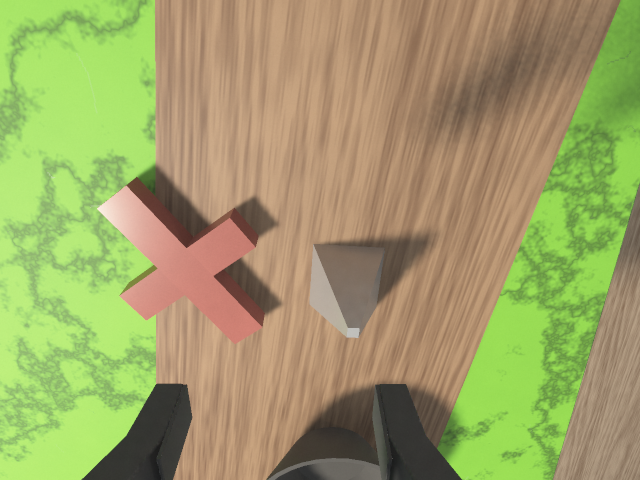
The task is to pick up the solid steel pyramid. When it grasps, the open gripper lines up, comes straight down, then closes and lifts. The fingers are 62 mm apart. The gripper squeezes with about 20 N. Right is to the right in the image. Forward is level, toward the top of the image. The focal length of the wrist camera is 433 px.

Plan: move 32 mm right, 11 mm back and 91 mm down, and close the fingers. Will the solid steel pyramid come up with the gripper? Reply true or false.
false

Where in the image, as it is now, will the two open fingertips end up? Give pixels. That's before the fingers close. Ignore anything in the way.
(295, 284) and (410, 284)
